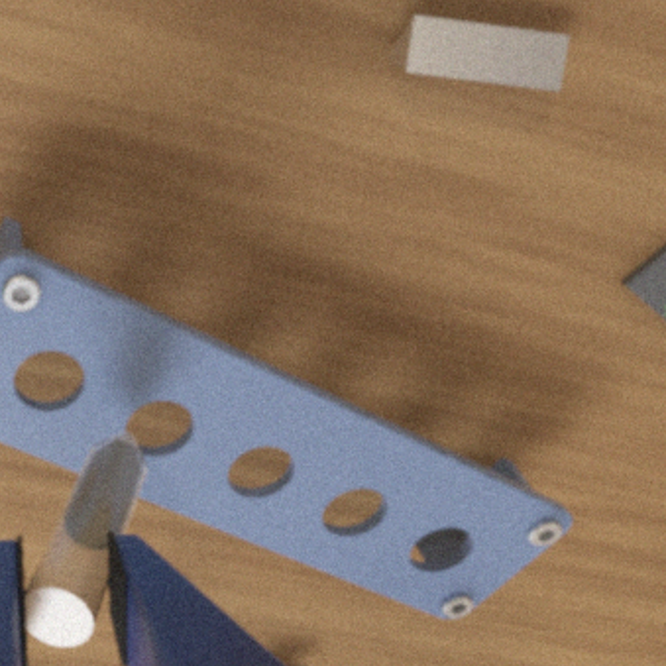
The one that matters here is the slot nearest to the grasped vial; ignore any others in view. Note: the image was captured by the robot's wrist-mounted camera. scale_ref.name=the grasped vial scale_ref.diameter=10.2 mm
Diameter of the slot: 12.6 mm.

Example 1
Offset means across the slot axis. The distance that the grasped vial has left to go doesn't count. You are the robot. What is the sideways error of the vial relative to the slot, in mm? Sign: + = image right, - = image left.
-5.9 mm
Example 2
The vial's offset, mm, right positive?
-5.9 mm
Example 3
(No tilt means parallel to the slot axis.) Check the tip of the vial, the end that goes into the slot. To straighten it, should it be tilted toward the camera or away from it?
Toward the camera
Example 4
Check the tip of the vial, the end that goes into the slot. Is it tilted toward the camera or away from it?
Away from it
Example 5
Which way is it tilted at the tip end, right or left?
right
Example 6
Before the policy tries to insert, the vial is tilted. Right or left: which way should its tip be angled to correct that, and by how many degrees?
Left, 16.9 degrees
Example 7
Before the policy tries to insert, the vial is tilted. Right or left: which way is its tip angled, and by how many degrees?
Right, 16.9 degrees
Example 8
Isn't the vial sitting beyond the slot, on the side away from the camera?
No
